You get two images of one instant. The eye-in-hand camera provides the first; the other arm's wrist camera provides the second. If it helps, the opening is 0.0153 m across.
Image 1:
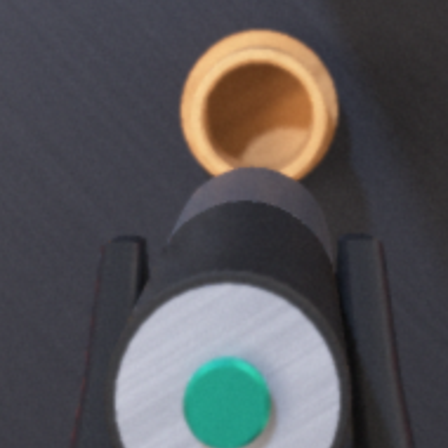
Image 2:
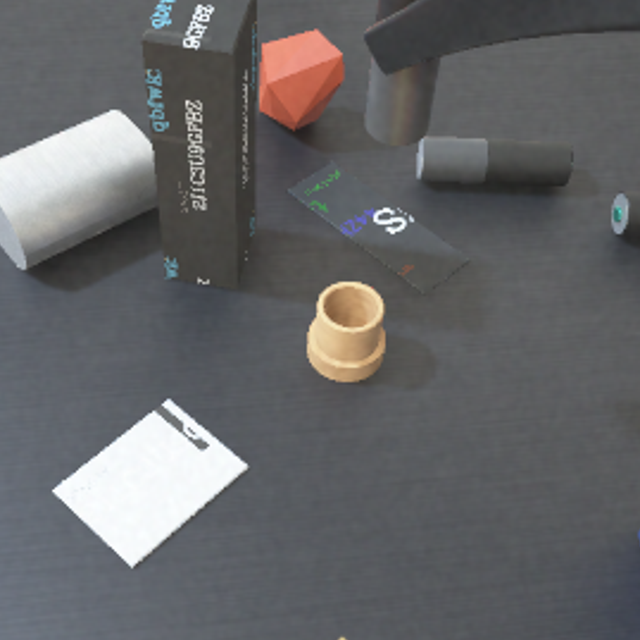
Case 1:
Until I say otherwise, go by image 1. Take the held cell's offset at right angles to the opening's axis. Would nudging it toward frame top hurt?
No

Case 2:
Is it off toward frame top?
No

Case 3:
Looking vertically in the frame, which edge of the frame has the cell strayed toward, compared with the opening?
The bottom edge
